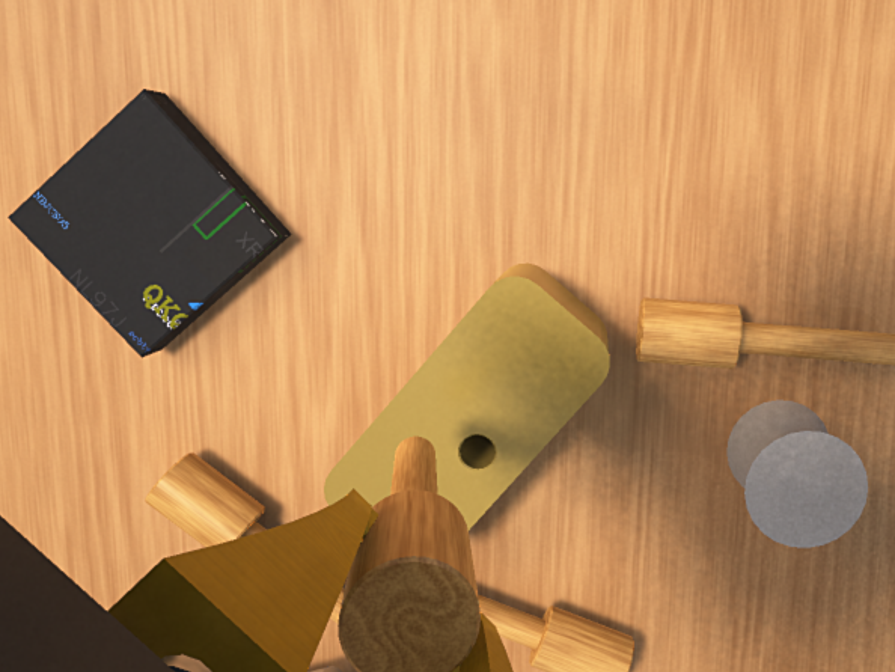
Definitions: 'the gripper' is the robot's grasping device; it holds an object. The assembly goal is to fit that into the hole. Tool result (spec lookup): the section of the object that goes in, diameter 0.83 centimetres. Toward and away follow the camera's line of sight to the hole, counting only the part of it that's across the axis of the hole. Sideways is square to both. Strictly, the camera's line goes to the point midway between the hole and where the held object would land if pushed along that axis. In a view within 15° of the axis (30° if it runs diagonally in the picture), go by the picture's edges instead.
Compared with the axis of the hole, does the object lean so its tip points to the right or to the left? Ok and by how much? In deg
9° left
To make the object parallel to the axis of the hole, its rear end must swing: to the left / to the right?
left
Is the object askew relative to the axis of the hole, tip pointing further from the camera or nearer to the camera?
further
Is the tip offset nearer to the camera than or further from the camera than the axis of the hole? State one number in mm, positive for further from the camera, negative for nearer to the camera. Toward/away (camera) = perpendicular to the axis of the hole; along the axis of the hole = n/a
-3
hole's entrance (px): (477, 452)
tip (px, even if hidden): (415, 454)
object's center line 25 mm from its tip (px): (414, 493)
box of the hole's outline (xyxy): [459, 435, 495, 469]
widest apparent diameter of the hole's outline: 36 px
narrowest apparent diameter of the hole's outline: 34 px
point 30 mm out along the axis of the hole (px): (456, 500)
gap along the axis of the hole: 26 mm
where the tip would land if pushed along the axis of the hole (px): (438, 418)
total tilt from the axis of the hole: 12°
